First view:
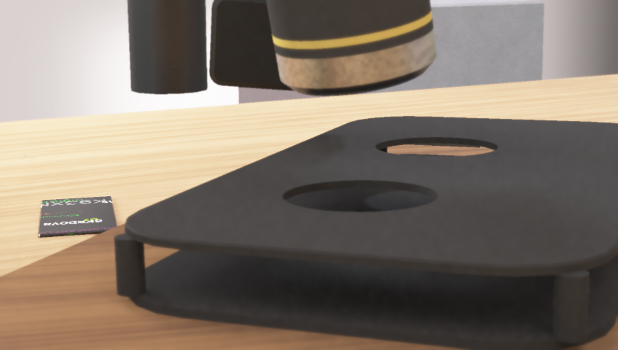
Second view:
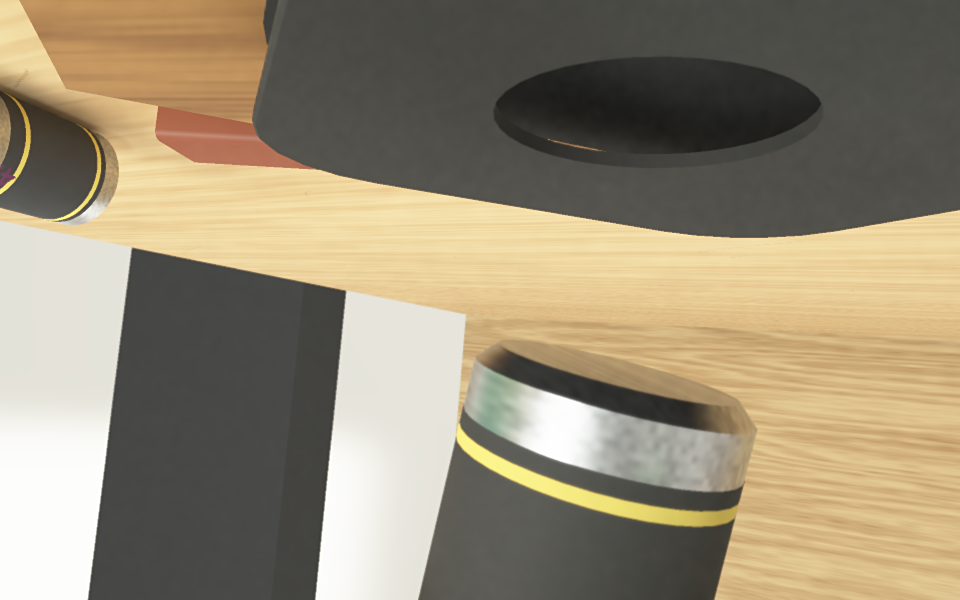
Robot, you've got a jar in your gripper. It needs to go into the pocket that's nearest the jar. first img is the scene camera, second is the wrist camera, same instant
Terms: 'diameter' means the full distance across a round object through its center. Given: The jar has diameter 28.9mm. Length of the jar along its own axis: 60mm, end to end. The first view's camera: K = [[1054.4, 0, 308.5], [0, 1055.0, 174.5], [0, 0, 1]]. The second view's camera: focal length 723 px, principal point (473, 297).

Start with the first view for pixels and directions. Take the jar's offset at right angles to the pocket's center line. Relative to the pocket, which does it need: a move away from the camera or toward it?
away

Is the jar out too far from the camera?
No

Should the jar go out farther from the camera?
Yes

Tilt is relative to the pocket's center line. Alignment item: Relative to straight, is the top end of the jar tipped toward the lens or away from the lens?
The top end is tipped 9° toward the lens.

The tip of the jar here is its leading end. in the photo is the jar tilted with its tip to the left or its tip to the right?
right

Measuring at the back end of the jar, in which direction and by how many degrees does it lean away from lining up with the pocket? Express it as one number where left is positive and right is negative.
+8°
